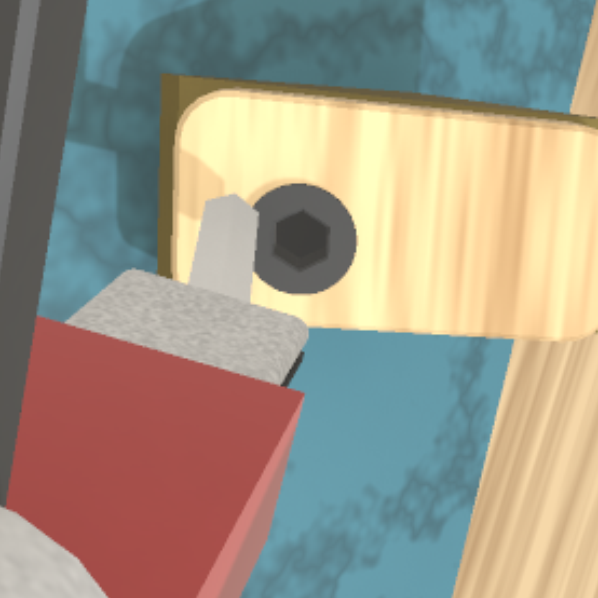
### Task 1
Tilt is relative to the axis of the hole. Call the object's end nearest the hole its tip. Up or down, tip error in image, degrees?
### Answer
Up 12.5°
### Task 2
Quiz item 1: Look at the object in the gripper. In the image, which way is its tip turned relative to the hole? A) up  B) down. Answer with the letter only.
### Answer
A
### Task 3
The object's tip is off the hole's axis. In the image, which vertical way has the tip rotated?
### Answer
Up
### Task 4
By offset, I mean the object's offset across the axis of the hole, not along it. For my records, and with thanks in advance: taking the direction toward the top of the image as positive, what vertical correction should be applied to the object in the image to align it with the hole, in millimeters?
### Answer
-4 mm
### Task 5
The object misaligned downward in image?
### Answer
No
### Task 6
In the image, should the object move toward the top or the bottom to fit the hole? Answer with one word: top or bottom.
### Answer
bottom
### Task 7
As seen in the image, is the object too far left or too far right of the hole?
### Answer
Too far left
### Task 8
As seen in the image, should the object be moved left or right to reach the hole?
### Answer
Right
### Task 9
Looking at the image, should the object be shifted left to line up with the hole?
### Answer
No
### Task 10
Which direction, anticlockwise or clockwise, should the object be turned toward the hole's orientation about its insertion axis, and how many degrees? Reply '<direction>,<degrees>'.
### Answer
anticlockwise,9.8
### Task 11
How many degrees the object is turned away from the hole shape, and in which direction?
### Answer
9.8° clockwise
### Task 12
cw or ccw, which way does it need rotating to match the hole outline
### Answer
ccw
